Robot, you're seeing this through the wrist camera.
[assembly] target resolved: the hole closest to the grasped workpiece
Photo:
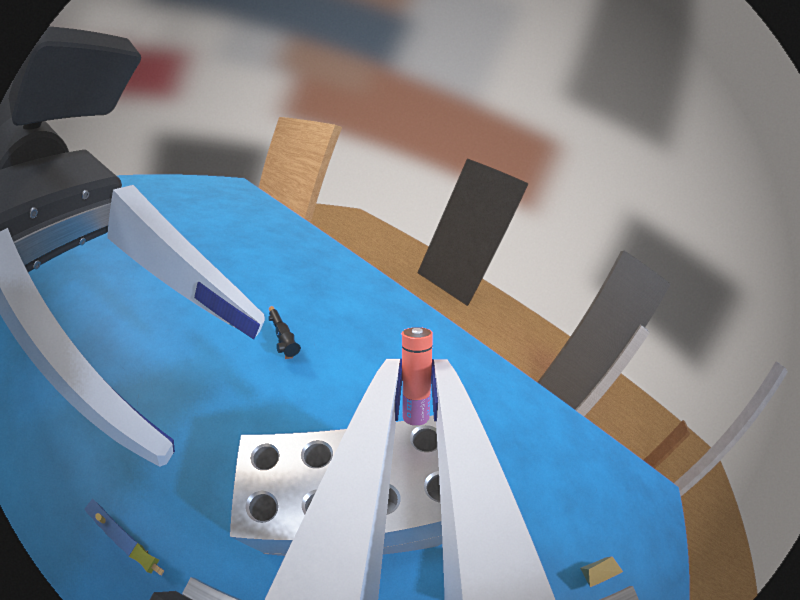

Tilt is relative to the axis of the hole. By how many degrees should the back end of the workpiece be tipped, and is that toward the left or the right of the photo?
2.5°, toward the right.

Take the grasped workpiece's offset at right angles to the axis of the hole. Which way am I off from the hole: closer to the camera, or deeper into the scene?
Deeper into the scene.

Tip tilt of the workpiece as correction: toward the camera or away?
As correction, the tip should be tilted 15.7° away from the camera.

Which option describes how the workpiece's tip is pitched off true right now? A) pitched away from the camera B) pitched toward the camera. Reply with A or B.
B

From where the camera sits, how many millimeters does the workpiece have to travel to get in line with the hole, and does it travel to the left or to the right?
7 mm, to the right
